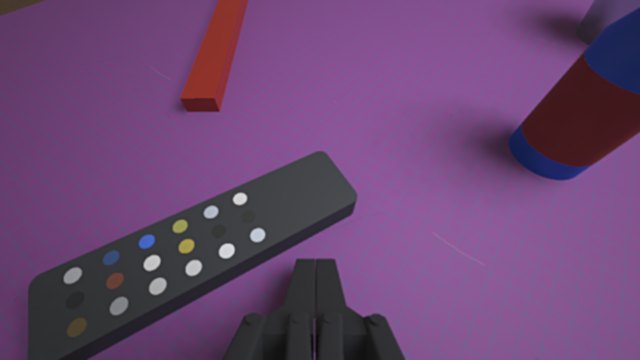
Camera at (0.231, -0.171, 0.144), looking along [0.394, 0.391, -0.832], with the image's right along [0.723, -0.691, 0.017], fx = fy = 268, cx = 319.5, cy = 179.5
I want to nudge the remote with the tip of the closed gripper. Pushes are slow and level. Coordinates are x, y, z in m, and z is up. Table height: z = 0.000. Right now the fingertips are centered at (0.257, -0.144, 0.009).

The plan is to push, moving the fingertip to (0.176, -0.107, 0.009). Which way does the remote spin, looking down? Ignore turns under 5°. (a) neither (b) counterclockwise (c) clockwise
a

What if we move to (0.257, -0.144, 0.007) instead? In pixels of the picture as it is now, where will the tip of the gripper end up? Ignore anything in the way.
(315, 269)

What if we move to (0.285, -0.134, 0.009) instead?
(340, 218)
